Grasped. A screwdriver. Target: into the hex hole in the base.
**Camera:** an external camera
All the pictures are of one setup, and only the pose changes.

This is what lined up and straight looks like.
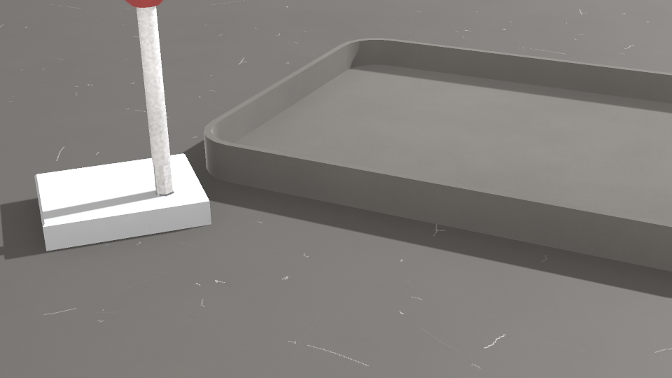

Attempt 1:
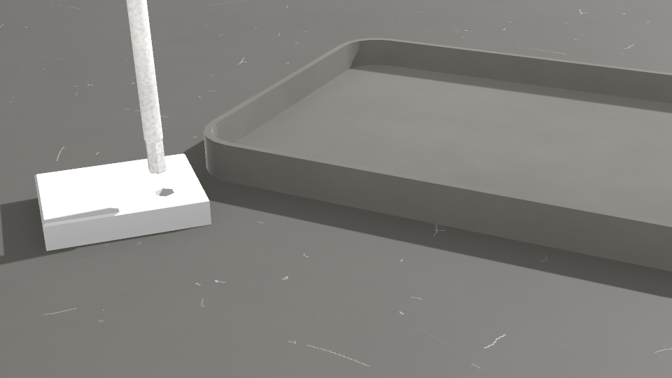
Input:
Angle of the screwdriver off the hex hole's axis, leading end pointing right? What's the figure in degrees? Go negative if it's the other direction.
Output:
1

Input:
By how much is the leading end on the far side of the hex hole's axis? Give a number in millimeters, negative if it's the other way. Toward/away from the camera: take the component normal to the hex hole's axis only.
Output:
-6

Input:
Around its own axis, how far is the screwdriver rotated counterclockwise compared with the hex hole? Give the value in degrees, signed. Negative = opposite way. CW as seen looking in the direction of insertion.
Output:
0

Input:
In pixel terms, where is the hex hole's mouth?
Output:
[164, 192]

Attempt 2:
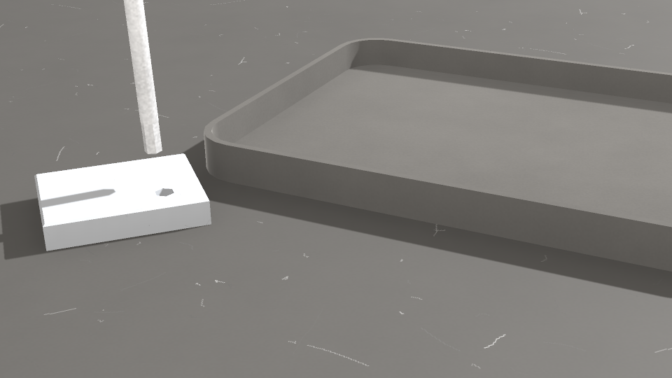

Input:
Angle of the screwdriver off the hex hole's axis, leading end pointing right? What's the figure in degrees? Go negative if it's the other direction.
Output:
2

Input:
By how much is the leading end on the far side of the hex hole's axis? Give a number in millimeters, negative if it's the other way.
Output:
8

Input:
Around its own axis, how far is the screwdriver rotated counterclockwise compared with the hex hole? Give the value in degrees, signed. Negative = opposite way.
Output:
10

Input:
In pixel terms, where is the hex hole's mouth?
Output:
[164, 192]

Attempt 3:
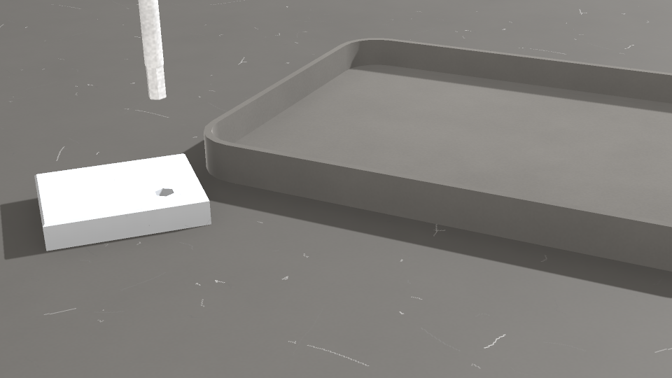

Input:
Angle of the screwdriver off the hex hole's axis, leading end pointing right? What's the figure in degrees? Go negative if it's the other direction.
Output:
0

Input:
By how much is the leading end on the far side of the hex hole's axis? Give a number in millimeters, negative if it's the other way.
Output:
2

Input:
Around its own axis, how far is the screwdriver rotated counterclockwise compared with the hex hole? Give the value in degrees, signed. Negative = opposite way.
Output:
0

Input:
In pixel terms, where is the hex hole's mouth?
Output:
[164, 192]

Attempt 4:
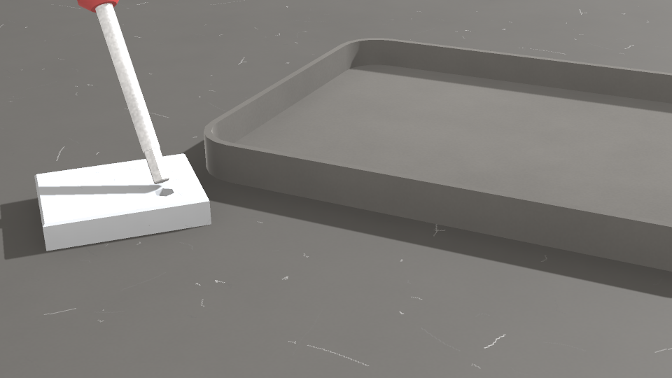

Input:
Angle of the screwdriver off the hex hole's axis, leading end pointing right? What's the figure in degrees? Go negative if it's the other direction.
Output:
12

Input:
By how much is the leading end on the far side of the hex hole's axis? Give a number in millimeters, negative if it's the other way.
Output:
4

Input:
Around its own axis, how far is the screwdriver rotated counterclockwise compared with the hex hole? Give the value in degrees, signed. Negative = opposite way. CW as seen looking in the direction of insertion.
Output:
0

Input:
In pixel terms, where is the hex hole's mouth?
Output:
[164, 192]

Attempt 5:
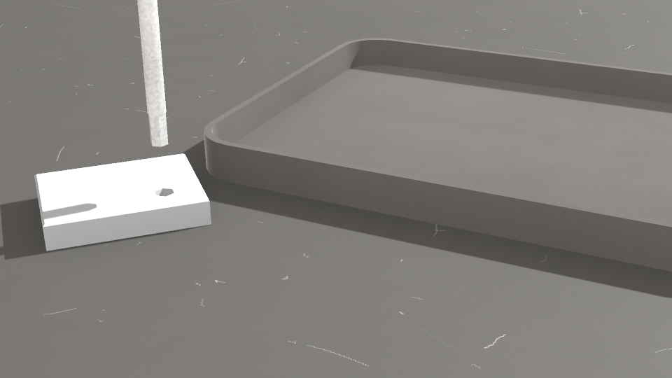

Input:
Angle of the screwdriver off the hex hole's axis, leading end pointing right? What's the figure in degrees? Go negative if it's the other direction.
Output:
-1

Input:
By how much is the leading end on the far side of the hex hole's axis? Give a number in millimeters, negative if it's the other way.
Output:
0

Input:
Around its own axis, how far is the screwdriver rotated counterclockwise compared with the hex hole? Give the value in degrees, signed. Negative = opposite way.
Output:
0

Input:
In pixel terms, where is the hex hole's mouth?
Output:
[164, 192]

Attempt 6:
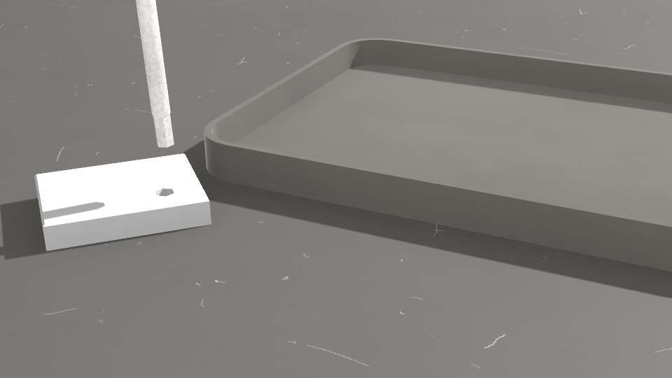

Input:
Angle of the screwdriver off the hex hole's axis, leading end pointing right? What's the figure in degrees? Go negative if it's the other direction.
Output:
2

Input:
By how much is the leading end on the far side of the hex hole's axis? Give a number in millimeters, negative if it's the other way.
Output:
0

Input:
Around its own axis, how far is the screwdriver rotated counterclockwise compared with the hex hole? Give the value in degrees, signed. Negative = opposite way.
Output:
0

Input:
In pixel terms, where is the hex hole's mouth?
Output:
[164, 192]

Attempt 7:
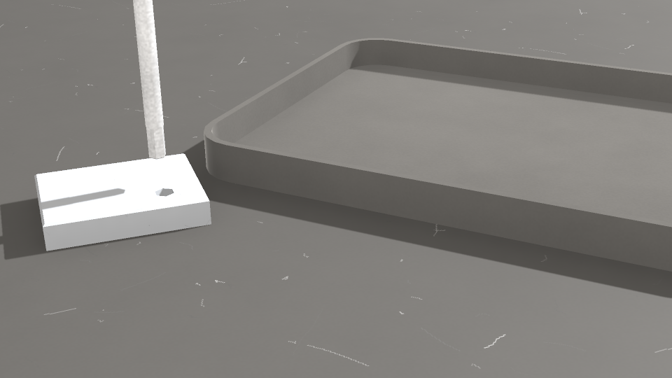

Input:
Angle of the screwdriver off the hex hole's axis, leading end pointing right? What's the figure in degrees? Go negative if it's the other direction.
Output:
0

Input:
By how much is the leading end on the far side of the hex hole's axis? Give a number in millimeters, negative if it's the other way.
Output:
7

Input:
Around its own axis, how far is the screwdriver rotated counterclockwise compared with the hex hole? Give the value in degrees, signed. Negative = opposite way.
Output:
-17

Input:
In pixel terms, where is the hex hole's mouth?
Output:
[164, 192]
